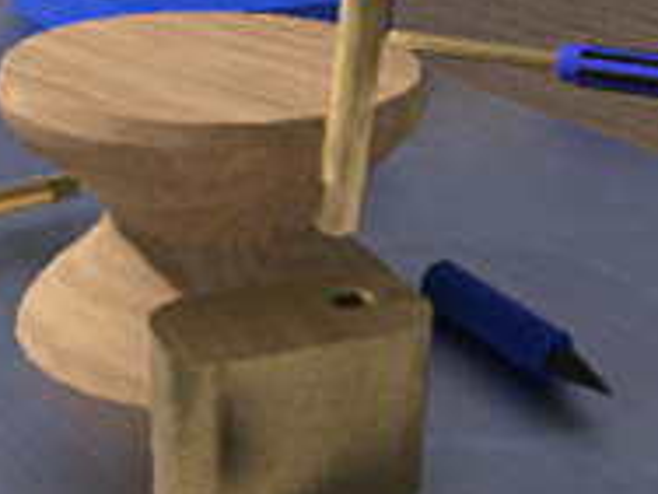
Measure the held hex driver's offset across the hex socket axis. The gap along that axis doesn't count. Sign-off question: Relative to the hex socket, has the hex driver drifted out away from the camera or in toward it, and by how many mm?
Out away from the camera, 5 mm

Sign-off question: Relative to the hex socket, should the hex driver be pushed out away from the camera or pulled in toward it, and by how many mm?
In toward the camera, 5 mm

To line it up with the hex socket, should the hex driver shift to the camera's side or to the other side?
the camera's side

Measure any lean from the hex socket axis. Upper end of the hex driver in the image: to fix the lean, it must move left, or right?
left

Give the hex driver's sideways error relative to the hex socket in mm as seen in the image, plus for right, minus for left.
-3 mm

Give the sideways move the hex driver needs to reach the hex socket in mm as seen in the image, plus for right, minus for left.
+3 mm

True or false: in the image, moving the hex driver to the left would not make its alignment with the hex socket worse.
False
